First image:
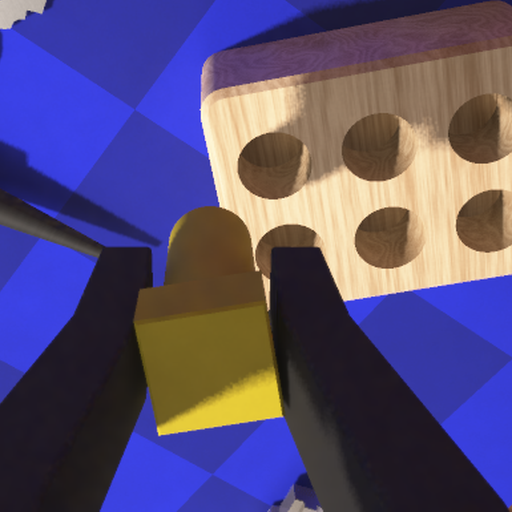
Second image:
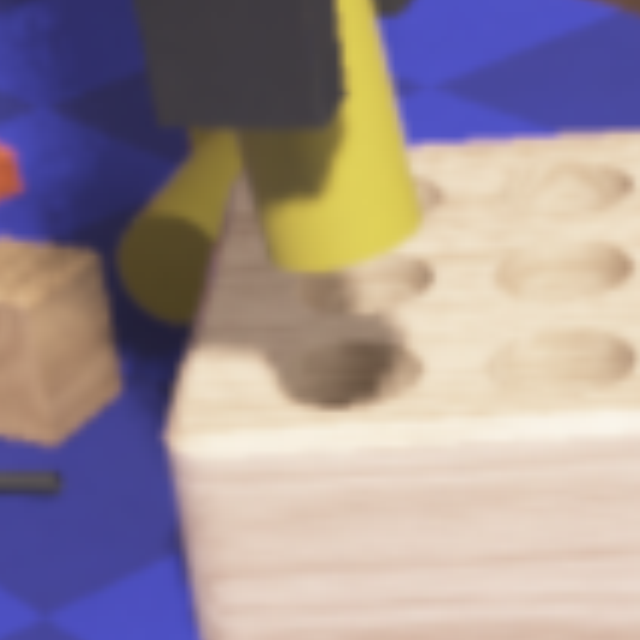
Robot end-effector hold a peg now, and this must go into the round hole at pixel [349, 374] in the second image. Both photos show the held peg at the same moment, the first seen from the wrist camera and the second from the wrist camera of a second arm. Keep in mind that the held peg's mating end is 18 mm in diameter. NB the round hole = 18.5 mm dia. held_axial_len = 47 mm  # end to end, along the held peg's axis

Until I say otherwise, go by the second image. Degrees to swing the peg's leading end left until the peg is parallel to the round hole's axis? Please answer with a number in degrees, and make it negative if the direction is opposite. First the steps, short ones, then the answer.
Leading end at (345, 236)
10 mm back along its center line: (323, 151)
If it were straight, that would be at (335, 151)
The difference has a component of 11.9 px left
At about 9.07 px/mm, that's 11.9 / 9.07 = 1.3 mm
Its rear end leans asin(1.3 / 10) = 7° that way, so its leading end points right
=> 7
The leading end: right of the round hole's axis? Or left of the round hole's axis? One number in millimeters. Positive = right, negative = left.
1.4
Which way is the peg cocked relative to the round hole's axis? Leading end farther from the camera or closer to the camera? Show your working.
If it were straight, the peg would be seen about 66° from end-on
It's seen about 69° from end-on
Its rear end leans 69 - 66 = 3° farther from the camera, so its leading end points closer to the camera
=> Closer
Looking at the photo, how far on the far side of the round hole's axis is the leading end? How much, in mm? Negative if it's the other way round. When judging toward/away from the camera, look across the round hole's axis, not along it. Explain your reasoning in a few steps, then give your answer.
The second image: leading end at (345, 236), round hole at (349, 374)
The first image: leading end at (210, 244), round hole at (274, 166)
Let g be the gap along the axis, d the offset away from the second image's camera, and s the offset to the right in the second image
s ≈ 1.4 mm
In the second image it looks 15.2 mm out along the axis: 0.9 g + 0.44 d = 15.2
In the first image it looks -16.8 mm across the axis (right is positive): 0.99 d + 0.12 s = -16.8
Solving: g = 25.3 mm, d = -17.1 mm
=> -17.1
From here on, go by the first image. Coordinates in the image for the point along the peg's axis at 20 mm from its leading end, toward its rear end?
(210, 287)
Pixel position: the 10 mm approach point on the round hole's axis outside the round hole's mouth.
(277, 185)
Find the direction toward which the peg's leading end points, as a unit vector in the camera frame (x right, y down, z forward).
[0.00, -0.24, 0.97]
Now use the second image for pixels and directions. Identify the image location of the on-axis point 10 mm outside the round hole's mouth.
(340, 299)
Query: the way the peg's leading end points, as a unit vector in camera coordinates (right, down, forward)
[0.22, 0.79, 0.57]
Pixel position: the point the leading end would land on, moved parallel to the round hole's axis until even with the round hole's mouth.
(368, 438)
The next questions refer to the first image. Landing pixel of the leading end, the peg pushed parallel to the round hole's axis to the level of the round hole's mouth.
(210, 190)
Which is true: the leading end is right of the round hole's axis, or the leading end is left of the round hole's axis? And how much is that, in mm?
16.4 mm left
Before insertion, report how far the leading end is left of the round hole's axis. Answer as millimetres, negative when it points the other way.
16.4
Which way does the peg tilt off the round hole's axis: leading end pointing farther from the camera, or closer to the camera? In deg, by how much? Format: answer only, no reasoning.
8 degrees farther
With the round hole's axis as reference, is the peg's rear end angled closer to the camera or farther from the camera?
Closer
